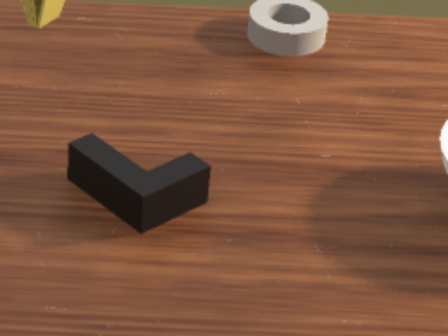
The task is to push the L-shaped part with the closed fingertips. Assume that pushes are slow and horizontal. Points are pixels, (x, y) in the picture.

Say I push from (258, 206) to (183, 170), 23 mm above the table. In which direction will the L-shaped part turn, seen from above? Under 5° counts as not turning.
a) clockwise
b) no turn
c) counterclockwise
c

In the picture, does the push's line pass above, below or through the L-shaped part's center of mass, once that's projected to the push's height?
Above it

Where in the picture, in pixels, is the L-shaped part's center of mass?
(136, 184)
